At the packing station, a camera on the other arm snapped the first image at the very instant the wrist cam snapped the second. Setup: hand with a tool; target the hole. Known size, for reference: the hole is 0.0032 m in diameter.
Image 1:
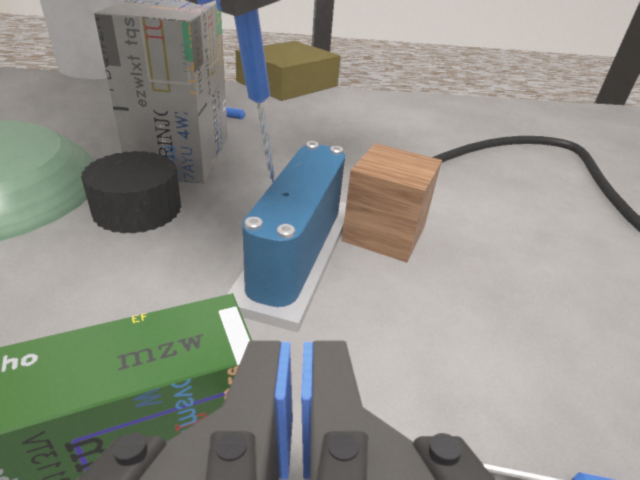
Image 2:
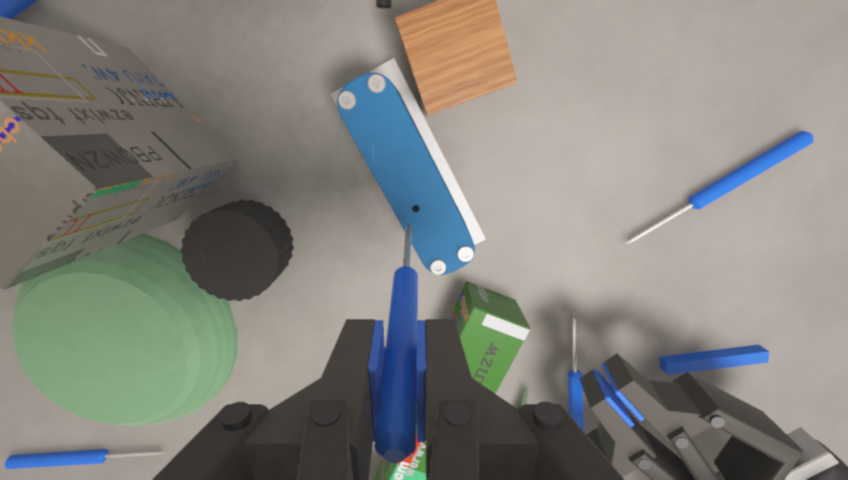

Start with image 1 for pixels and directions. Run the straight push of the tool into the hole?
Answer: No. Tilt the tool's back end 8° right and 8° away from the camera, pivoting on its tip. Move the tool 5.5 mm right and 1.4 mm away from the camera. Then guide it straight in.
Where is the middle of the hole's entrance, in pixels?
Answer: (285, 194)
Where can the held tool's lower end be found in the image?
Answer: (272, 182)
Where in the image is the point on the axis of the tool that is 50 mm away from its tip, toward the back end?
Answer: (253, 62)
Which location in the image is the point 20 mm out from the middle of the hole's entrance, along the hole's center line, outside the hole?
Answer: (287, 151)
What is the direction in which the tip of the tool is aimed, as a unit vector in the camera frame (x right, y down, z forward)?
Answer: [0.05, 0.71, 0.70]
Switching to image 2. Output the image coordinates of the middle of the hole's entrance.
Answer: (415, 208)
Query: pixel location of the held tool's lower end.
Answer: (408, 224)
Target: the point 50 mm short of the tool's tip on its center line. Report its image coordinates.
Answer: (404, 299)
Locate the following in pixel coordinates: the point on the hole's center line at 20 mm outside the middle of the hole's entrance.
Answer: (414, 220)
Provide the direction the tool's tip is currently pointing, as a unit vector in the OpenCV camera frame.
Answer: [0.00, -0.44, 0.90]
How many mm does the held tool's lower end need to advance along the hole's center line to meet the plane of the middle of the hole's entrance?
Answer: 6.5 mm
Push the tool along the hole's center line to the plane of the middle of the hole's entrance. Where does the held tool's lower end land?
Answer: (409, 220)
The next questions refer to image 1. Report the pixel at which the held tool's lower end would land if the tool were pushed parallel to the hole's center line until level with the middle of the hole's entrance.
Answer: (272, 195)
